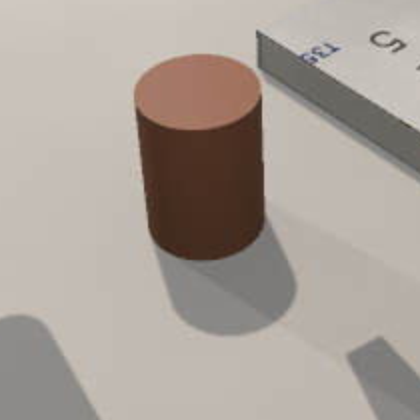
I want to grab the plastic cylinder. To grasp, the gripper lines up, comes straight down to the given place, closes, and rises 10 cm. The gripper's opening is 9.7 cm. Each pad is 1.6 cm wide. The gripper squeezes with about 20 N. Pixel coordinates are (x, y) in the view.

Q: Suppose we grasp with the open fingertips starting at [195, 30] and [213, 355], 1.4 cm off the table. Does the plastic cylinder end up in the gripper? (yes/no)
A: yes
